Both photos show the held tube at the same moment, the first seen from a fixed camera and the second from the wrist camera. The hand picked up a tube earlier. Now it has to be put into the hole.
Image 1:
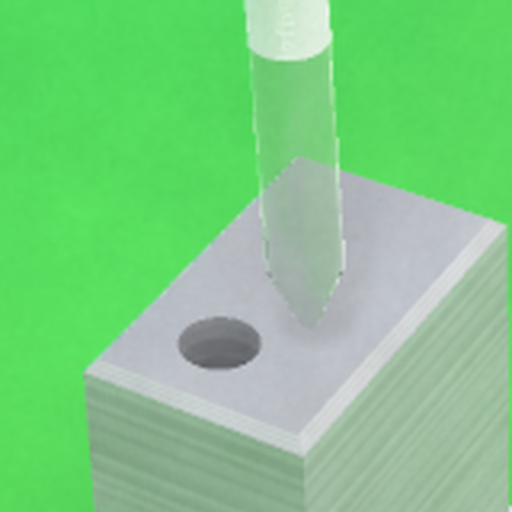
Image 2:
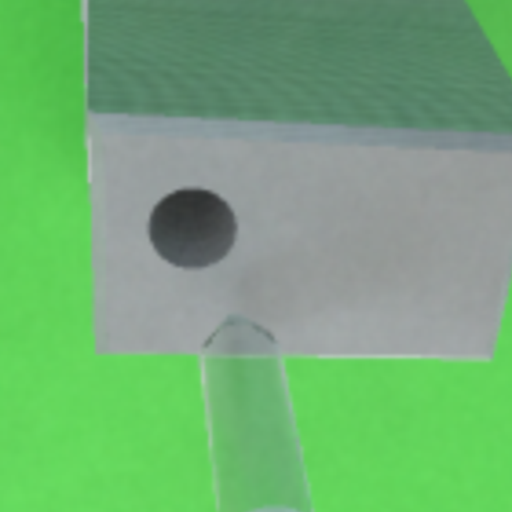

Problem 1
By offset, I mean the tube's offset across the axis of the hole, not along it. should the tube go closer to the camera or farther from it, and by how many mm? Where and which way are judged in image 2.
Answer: closer to the camera, 13 mm

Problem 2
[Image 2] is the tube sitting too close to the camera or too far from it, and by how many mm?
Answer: too far from the camera, 13 mm

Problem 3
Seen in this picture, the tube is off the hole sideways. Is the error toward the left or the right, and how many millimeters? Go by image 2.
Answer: Toward the right, 4 mm
